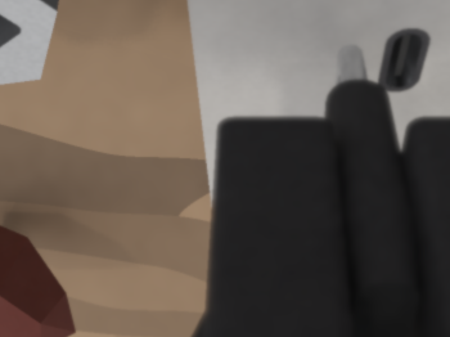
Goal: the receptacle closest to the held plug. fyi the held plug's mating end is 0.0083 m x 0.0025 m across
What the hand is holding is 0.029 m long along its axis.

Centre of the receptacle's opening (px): (403, 61)
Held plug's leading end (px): (348, 77)
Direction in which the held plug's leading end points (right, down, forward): [-0.01, -0.64, 0.77]
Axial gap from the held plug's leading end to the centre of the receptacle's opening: 2.7 mm
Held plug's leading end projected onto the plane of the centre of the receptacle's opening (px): (345, 57)
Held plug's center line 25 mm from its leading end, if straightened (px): (382, 313)
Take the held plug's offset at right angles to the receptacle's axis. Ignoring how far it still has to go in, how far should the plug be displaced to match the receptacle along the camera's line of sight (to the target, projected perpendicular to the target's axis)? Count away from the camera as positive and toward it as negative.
+2.5 mm
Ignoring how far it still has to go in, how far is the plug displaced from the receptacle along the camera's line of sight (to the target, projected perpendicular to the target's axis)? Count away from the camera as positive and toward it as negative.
-2.5 mm
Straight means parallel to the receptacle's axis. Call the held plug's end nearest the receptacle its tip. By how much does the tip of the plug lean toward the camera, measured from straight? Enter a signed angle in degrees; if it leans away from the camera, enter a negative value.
-15°
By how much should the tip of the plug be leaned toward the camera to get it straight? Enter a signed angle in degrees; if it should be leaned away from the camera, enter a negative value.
15°
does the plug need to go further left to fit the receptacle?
no
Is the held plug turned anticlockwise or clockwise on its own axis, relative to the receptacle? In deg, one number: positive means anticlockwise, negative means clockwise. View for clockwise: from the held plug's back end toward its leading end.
0
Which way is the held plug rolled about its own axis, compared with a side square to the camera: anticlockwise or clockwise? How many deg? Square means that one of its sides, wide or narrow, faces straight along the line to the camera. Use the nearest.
Clockwise, 11°
